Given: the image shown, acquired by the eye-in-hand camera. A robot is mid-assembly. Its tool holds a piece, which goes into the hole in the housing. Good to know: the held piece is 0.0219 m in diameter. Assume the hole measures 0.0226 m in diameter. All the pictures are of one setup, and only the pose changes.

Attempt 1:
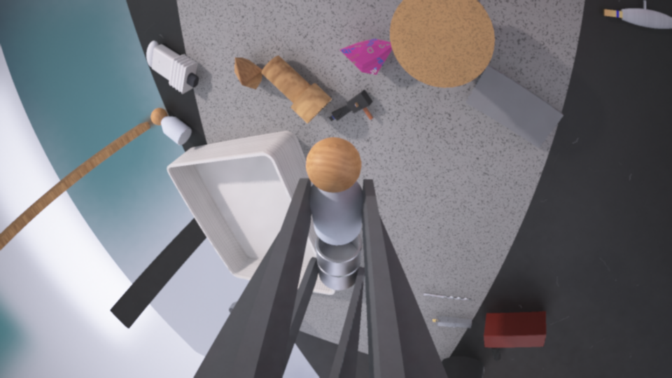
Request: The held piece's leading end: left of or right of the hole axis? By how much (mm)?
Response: Left, 0.3 mm
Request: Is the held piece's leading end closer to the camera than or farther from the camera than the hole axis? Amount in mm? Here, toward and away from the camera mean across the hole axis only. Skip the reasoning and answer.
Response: Closer, 9.3 mm
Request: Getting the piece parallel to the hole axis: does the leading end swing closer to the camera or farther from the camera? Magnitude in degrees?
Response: Closer, 8°
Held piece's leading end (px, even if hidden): [337, 224]
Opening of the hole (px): [338, 242]

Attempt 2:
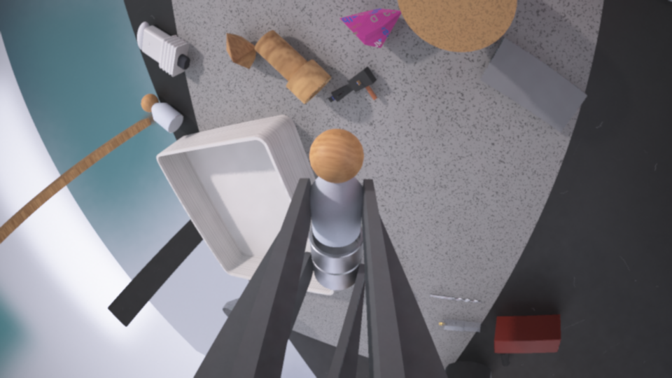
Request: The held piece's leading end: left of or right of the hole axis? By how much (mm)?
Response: Right, 0.1 mm
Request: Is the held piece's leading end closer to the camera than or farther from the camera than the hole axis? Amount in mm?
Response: Closer, 0.1 mm
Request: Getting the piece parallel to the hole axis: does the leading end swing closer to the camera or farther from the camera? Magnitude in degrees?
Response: 0°
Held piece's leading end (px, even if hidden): [336, 227]
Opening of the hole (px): [336, 234]

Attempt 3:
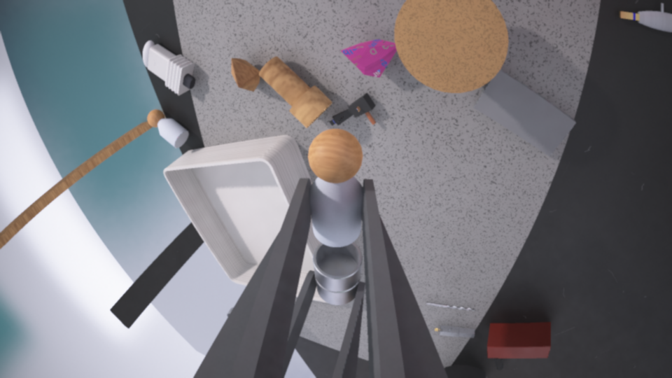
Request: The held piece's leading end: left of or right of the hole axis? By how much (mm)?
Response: 0.0 mm
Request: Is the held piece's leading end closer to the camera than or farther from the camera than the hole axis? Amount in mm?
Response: 0.0 mm
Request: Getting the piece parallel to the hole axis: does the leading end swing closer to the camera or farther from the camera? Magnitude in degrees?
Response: 0°
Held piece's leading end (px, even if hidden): [336, 227]
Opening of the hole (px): [337, 257]

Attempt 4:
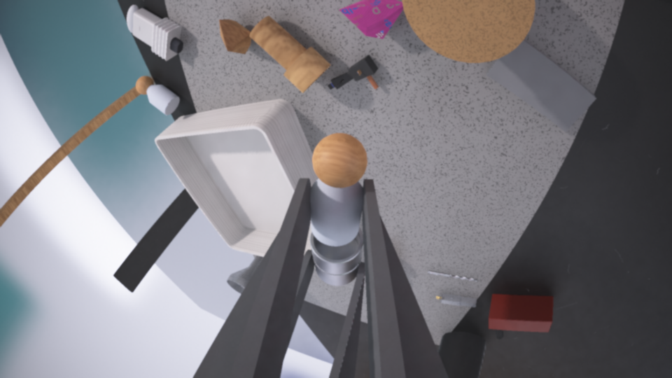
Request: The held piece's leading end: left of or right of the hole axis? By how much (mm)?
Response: Left, 0.5 mm
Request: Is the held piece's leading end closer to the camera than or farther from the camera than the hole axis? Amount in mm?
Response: Farther, 1.8 mm
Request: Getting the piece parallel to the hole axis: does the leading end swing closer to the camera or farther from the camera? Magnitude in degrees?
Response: Farther, 4°
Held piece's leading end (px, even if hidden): [335, 226]
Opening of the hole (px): [336, 238]

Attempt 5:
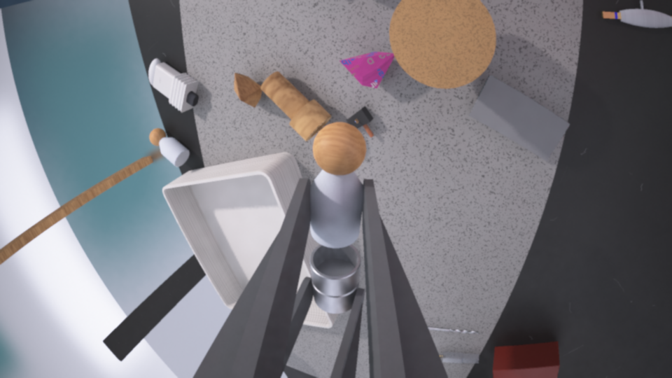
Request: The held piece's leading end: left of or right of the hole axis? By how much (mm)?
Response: Right, 0.1 mm
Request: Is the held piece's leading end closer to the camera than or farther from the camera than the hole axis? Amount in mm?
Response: Closer, 1.8 mm
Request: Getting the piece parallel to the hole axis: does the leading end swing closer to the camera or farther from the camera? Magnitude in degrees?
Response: 0°
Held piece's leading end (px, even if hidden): [335, 230]
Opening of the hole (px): [335, 258]

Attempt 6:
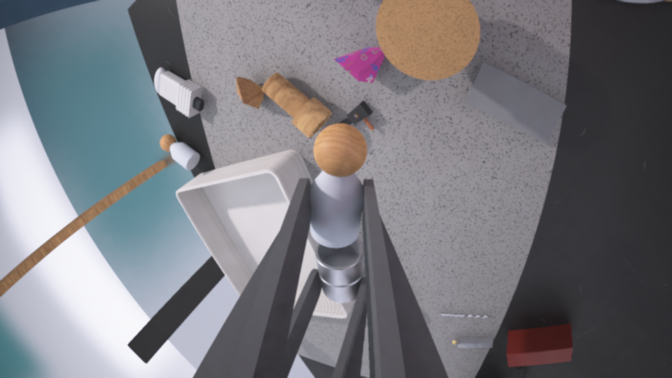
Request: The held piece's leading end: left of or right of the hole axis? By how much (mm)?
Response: Left, 0.9 mm
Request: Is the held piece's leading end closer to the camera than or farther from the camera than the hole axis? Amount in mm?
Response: Closer, 8.8 mm
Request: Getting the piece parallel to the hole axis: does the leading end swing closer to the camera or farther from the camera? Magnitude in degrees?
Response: Closer, 1°
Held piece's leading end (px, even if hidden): [334, 230]
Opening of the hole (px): [339, 249]
